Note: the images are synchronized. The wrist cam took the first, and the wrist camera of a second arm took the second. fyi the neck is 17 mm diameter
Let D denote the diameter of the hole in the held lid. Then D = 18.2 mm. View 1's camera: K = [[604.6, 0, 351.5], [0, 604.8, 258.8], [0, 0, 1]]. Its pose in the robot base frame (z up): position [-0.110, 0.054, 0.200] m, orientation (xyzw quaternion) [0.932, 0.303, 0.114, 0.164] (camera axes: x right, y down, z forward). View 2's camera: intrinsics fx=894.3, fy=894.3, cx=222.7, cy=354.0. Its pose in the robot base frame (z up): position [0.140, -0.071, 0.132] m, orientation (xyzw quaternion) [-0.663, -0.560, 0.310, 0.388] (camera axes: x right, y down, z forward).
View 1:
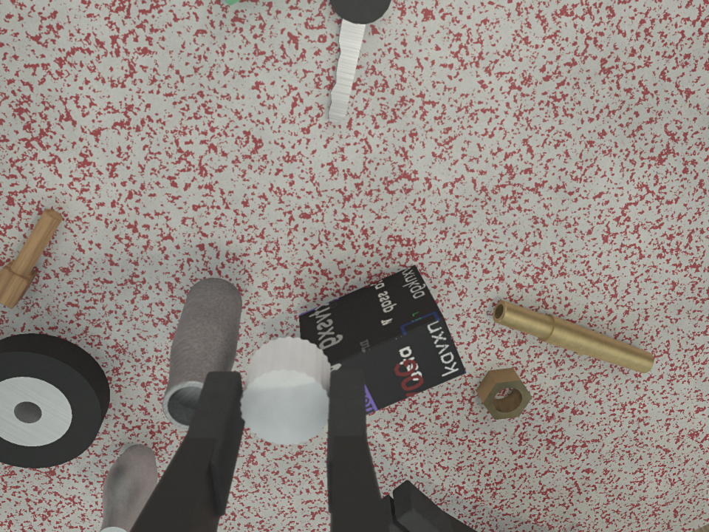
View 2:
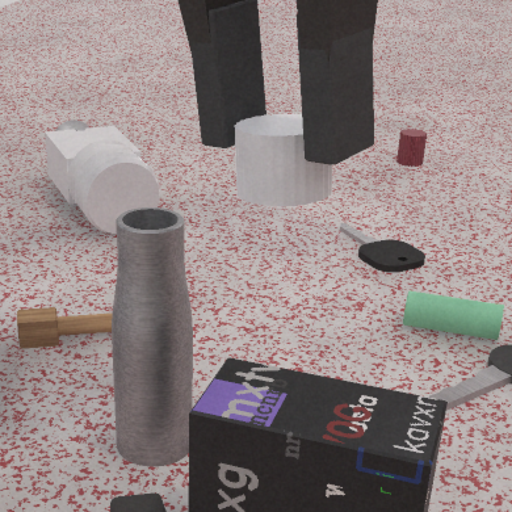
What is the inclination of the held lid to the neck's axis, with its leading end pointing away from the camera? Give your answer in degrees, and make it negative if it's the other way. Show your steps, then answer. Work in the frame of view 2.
If it were straight, the held lid would be seen about 70° from end-on
It's seen about 73° from end-on
Its back end leans 73 - 70 = 3° away from the camera, so its leading end points toward the camera
Answer: -3
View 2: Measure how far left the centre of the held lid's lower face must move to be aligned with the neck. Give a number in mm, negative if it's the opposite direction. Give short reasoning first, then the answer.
Leading end at (284, 191), neck at (150, 219)
Gap along the axis ≈ 10.7 mm
Pushed straight on, it lands at (281, 233)
Its miss has a component of 131.7 px right
Scale that way ≈ 4.06 px/mm
Offset = 131.7 / 4.06 = 32.4 mm
Answer: 32.4
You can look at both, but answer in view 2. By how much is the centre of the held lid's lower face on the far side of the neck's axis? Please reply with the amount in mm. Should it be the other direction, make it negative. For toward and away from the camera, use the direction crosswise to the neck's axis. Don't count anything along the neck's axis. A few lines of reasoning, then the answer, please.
View 2: leading end at (284, 191), neck at (150, 219)
View 1: leading end at (290, 372), neck at (191, 406)
Let g be the gap along the axis, d the offset away from view 2's camera, and s the offset to the right in view 2
s ≈ 32.5 mm
In view 2 it looks 6.2 mm out along the axis: 0.93 g + 0.37 d - 0.03 s = 6.2
In view 1 it looks 23.6 mm across the axis (right is positive): -0.85 d + 0.53 s = 23.6
Solving: g = 10.7 mm, d = -7.5 mm
Answer: -7.5
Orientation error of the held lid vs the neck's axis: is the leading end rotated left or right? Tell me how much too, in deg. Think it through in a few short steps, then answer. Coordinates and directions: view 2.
Leading end at (284, 191)
10 mm back along its center line: (283, 149)
If it were straight, that would be at (286, 150)
The difference has a component of 2.7 px left
At about 4.31 px/mm, that's 2.7 / 4.31 = 0.6 mm
Its back end leans asin(0.6 / 10) = 3° that way, so its leading end points right
Answer: 3° right
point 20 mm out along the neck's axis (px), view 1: (181, 452)
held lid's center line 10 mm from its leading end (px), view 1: (287, 394)
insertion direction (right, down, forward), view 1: [-0.11, -0.38, 0.92]
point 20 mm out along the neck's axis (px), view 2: (148, 140)
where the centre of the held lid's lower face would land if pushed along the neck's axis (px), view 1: (289, 352)
